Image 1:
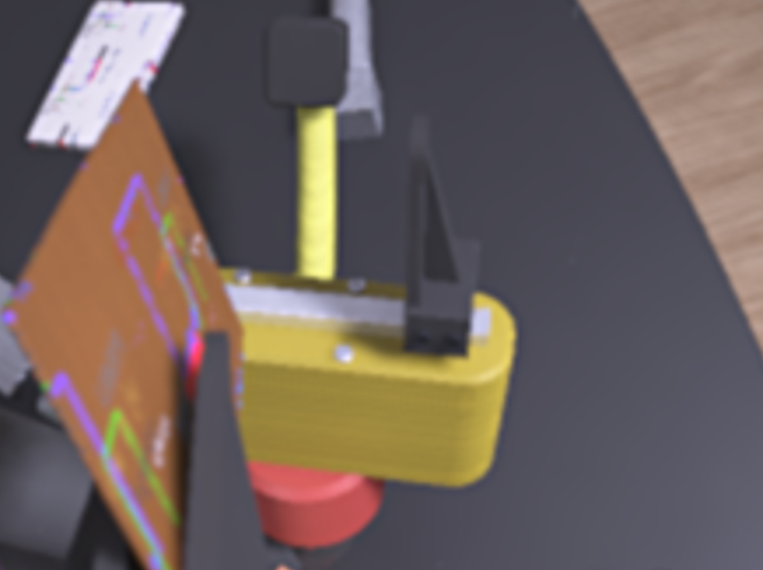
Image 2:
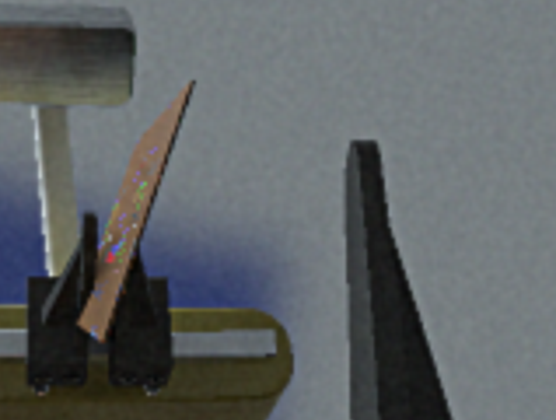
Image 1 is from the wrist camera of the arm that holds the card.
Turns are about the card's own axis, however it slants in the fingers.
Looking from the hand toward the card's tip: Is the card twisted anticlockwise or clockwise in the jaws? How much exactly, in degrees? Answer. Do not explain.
19 degrees anticlockwise

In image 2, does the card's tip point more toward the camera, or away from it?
Toward

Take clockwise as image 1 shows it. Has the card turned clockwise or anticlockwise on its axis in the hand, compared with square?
Anticlockwise

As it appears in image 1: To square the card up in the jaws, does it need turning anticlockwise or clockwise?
Clockwise
